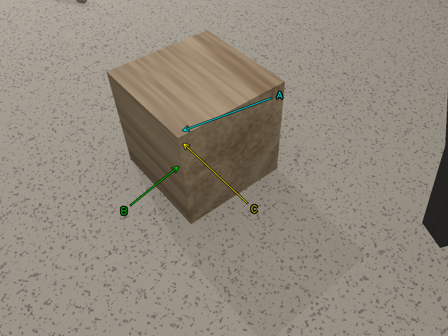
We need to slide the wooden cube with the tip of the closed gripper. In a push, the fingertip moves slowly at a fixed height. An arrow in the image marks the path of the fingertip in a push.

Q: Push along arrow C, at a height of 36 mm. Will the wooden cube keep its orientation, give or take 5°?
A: No
